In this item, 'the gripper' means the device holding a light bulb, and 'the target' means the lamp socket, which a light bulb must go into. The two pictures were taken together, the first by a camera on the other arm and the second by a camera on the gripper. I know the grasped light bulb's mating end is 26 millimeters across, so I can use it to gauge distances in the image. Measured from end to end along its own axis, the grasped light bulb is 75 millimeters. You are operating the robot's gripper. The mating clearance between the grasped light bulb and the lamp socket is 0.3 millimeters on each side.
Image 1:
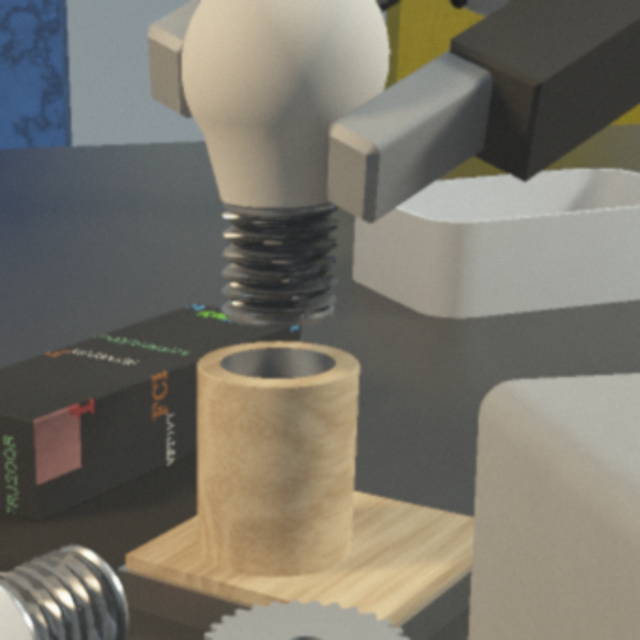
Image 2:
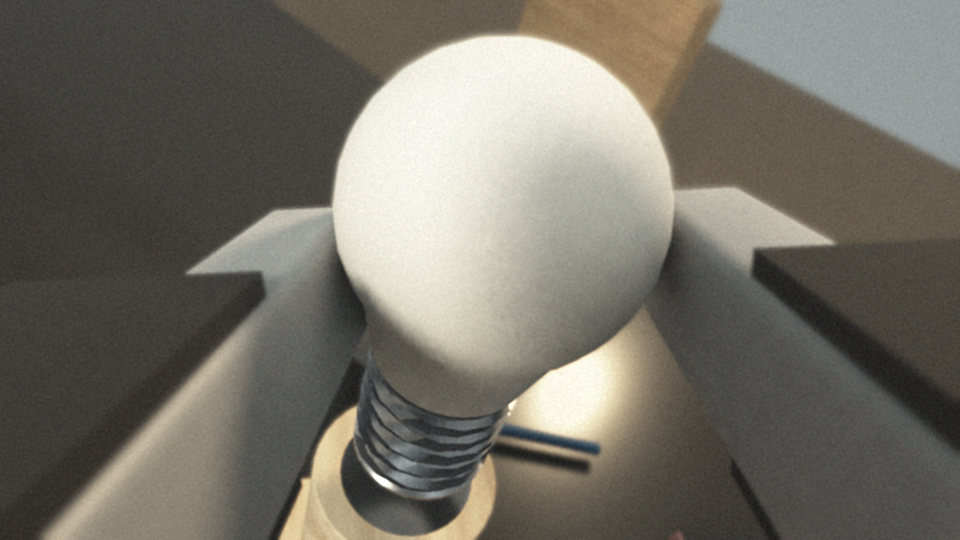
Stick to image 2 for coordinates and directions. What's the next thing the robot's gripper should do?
It's lined up and straight, so push it straight in.
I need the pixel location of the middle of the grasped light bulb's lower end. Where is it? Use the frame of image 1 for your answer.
(278, 313)
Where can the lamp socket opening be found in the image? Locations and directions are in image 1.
(277, 362)
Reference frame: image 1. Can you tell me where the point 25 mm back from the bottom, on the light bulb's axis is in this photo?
(280, 201)
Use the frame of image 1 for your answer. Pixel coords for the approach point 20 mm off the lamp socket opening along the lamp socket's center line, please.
(279, 276)
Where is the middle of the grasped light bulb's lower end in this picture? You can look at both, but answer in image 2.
(420, 438)
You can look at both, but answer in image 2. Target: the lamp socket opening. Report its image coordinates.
(407, 470)
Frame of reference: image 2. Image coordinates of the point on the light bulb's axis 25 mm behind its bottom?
(451, 352)
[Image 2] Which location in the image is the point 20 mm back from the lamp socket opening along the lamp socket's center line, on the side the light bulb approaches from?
(428, 411)
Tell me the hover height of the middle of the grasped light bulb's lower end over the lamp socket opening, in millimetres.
11.4 mm
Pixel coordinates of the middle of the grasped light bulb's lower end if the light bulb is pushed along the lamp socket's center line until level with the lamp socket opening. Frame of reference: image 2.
(408, 470)
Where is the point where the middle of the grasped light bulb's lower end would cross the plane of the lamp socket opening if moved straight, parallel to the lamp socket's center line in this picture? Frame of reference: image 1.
(277, 362)
